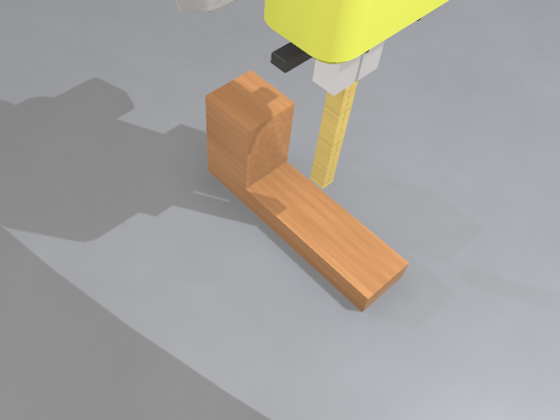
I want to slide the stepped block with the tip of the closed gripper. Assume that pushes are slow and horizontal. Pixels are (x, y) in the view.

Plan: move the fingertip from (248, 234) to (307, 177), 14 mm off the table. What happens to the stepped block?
It slides, and turns counterclockwise by about 35° (seen from above).
